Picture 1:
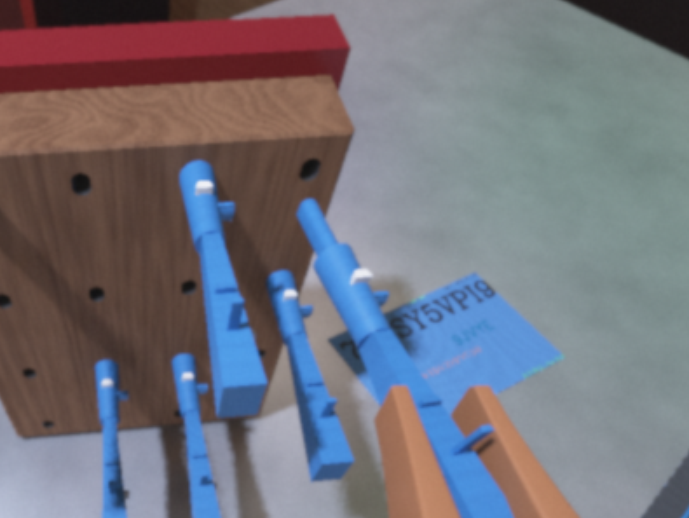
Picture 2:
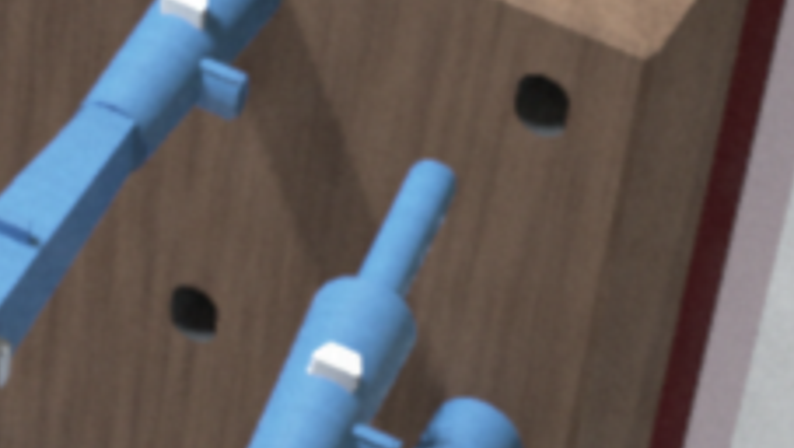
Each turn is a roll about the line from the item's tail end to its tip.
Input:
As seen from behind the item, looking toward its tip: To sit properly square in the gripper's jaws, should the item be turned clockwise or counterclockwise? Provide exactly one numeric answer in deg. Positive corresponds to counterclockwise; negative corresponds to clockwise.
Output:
8

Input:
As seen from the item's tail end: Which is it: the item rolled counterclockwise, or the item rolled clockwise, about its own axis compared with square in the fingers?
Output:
Clockwise

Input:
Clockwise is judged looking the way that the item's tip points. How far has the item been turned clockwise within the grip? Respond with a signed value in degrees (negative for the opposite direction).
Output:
8
